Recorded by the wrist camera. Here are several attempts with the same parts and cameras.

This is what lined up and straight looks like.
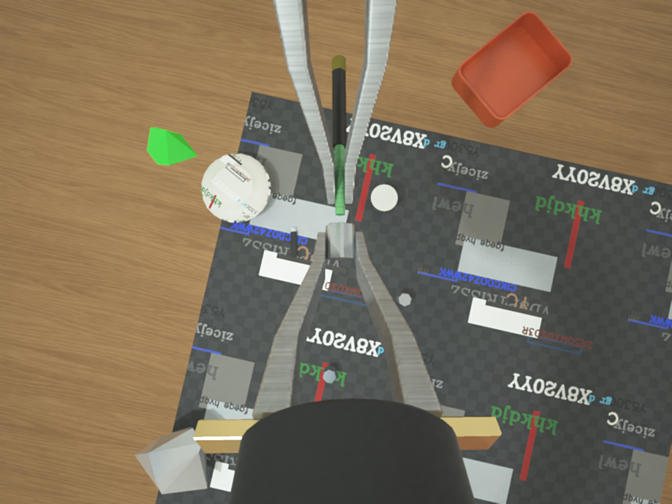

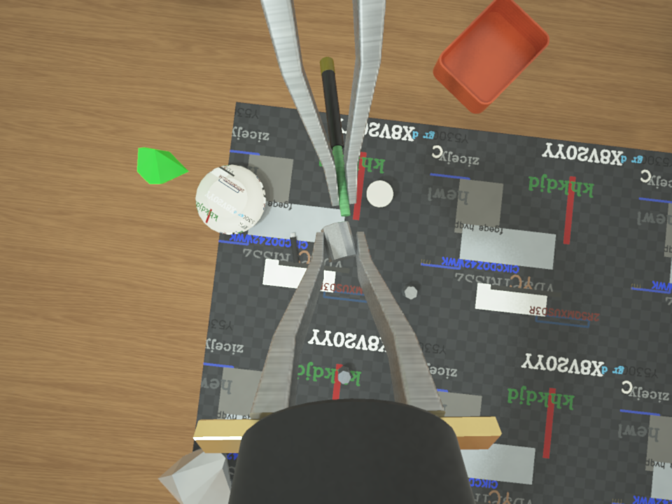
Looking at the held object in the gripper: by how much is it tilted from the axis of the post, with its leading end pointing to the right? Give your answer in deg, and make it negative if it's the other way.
-8
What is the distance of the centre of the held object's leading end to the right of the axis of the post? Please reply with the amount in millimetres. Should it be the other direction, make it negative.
-7.0
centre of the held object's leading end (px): x=335, y=226
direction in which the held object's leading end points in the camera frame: [-0.26, -0.96, 0.13]
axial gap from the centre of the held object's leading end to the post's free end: 5.7 mm

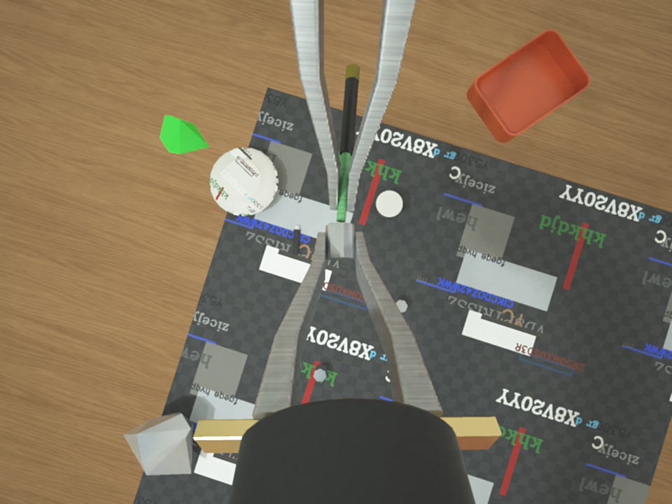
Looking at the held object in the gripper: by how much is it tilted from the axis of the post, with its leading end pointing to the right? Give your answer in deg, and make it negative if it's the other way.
-5
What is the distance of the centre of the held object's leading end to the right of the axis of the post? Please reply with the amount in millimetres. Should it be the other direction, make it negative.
-0.2
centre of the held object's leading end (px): x=340, y=225
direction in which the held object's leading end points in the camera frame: [-0.01, -0.99, 0.13]
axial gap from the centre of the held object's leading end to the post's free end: 3.5 mm

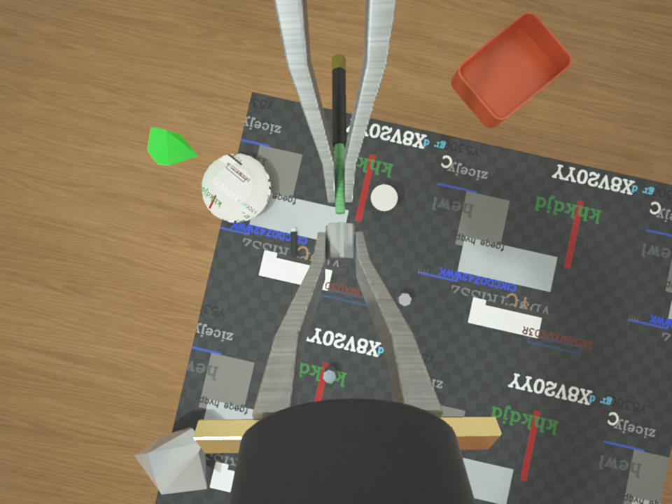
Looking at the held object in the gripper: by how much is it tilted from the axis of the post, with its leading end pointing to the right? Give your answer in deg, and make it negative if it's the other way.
0
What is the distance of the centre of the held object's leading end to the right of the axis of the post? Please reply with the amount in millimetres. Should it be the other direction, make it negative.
0.0
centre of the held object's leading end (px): x=340, y=225
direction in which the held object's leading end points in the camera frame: [-0.01, -0.99, 0.13]
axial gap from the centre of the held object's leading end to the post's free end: 7.5 mm
